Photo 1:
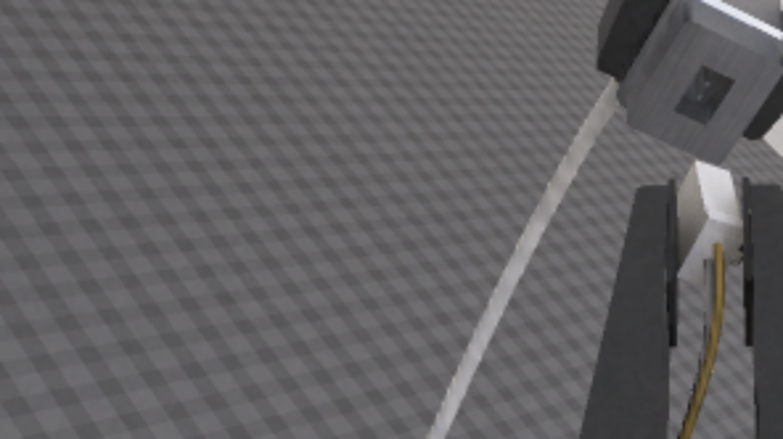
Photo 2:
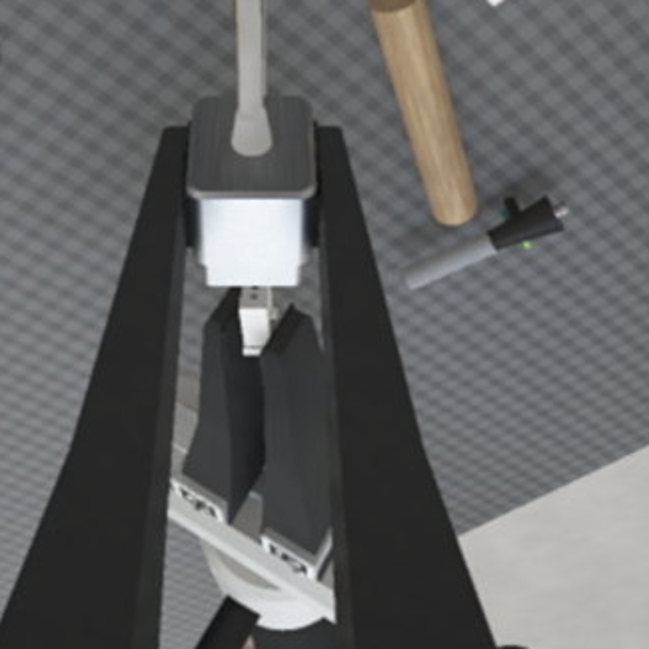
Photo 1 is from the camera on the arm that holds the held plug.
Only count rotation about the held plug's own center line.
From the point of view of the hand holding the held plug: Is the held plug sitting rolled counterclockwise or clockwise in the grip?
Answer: Clockwise

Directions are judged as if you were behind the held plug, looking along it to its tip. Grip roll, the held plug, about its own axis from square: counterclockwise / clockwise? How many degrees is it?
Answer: Clockwise, 27 deg

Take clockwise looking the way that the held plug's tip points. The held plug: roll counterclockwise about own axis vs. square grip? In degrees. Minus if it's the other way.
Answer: -27
